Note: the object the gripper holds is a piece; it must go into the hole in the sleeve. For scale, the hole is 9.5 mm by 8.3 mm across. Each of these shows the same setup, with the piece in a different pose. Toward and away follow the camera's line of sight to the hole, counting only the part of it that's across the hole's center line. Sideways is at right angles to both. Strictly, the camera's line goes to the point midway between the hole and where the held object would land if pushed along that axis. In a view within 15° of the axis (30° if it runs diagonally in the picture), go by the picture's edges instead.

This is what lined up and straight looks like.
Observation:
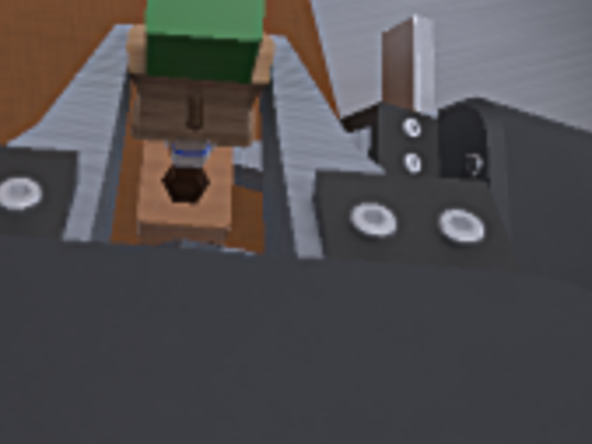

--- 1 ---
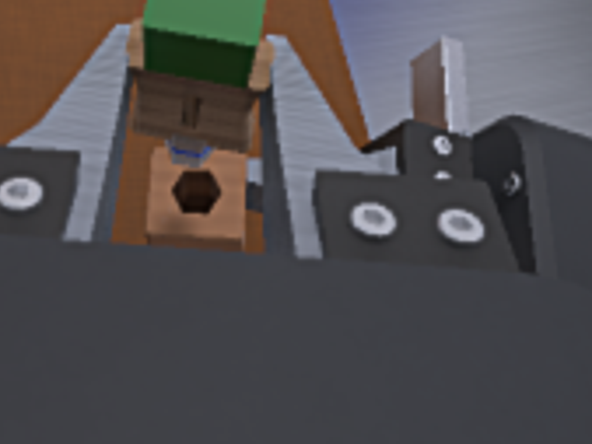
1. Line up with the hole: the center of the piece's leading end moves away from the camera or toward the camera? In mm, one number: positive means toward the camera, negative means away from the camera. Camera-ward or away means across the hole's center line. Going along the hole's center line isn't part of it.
2.1

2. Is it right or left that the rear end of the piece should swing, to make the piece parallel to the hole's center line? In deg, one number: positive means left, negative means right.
3.2

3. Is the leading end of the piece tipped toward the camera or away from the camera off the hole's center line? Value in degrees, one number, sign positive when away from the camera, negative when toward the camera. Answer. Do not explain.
7.3

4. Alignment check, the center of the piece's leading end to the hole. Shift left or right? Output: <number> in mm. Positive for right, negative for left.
0.5
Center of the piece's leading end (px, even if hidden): (189, 146)
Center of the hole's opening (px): (196, 191)
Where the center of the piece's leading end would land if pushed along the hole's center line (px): (192, 180)

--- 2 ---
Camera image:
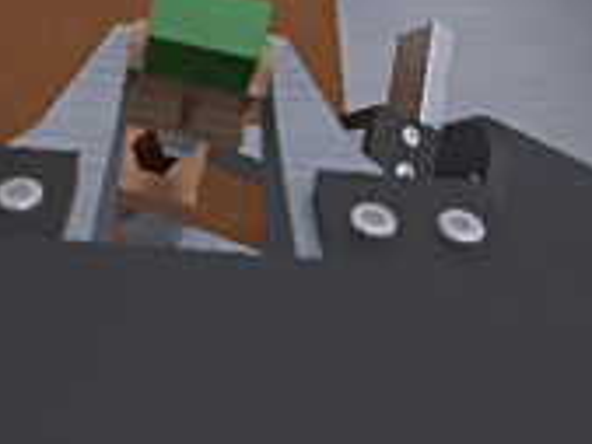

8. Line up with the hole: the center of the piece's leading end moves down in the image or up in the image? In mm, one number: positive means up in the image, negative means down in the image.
0.7

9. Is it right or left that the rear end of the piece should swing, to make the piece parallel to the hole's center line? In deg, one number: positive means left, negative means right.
1.3

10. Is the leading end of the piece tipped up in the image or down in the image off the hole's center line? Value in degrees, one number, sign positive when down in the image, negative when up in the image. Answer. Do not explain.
-1.9

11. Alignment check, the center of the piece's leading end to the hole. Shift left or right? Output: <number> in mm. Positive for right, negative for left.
-4.2
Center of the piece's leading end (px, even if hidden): (181, 137)
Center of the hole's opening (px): (156, 150)
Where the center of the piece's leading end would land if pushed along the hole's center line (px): (179, 154)

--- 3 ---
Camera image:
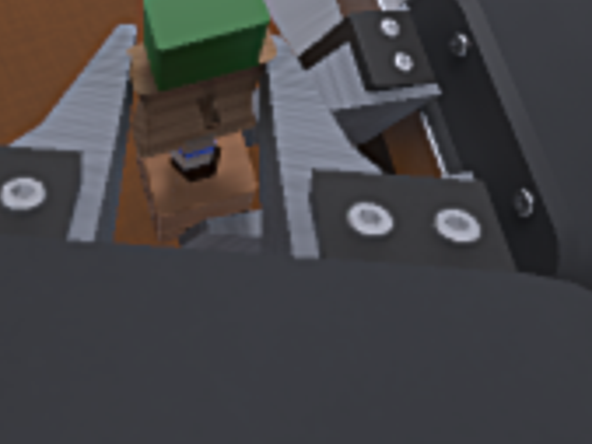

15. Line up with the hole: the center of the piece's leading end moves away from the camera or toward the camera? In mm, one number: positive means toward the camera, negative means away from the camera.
0.8

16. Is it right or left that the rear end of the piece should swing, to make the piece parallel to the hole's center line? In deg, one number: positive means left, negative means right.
0.0

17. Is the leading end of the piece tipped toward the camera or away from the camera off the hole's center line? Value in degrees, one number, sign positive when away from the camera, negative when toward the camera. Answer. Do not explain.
0.0

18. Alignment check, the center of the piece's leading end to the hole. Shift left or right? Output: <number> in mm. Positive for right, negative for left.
1.1
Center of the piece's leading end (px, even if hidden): (190, 146)
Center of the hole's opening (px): (195, 156)
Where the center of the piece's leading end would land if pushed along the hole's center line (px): (190, 150)

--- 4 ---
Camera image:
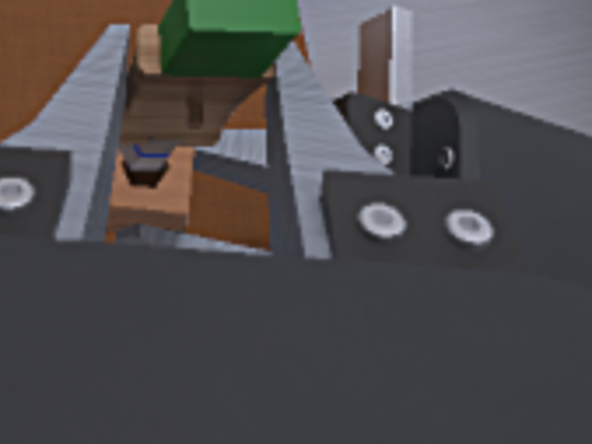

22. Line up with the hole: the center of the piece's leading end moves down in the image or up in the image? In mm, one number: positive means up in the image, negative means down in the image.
2.7

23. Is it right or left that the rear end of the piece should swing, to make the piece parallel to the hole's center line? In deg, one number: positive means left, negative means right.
12.5

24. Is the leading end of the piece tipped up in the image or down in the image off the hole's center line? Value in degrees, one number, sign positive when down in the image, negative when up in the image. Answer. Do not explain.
1.9

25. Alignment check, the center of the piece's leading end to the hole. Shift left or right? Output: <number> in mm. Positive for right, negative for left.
0.4
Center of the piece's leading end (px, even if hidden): (141, 150)
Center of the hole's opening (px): (145, 165)
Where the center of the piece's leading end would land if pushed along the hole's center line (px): (142, 179)

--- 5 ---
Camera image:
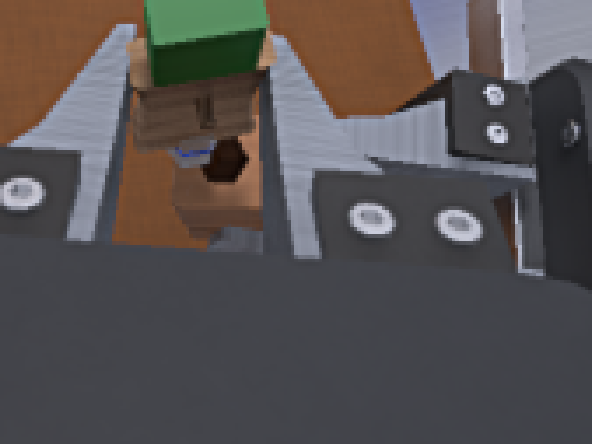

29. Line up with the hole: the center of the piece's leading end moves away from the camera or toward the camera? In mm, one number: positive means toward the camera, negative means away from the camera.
2.6

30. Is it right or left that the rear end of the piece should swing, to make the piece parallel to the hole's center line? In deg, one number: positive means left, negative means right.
8.8

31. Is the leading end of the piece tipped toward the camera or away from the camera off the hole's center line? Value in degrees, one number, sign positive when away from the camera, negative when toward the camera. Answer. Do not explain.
7.2

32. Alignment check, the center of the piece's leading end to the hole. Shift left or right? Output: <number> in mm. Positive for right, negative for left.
4.2
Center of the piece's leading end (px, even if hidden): (190, 146)
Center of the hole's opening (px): (222, 159)
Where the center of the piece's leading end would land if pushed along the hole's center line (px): (195, 156)

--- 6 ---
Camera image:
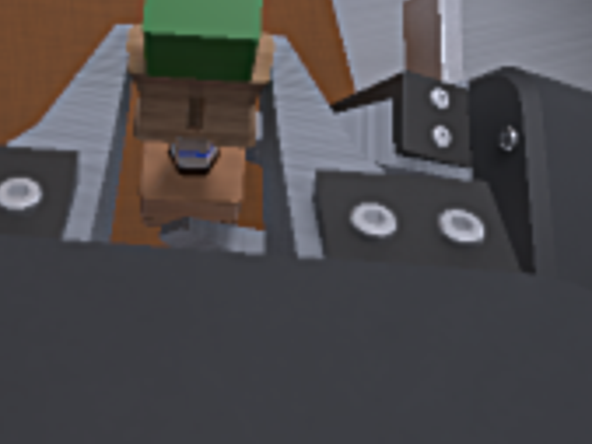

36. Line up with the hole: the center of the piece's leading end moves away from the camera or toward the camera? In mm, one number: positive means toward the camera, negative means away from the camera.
0.0

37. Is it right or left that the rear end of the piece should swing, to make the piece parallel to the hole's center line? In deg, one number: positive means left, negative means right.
-0.5

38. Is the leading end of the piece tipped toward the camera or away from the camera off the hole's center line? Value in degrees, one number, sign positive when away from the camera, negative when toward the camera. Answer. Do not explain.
-0.1

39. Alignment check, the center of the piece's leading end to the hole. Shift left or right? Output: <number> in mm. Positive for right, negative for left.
0.1
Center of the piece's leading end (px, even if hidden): (193, 147)
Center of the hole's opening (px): (193, 152)
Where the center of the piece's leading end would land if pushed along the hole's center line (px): (193, 152)

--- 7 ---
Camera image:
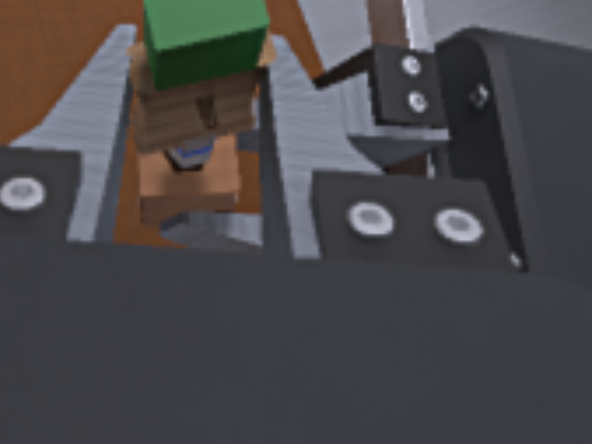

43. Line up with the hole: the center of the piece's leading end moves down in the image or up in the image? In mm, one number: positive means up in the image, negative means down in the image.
1.4

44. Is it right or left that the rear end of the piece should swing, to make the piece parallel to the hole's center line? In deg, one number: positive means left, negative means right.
0.0

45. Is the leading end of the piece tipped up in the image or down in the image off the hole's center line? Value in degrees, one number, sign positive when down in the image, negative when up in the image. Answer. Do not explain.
0.0

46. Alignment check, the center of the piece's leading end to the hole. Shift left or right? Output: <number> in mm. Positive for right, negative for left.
-0.4
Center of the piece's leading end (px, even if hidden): (190, 145)
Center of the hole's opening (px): (186, 148)
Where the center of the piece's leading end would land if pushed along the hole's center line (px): (189, 156)
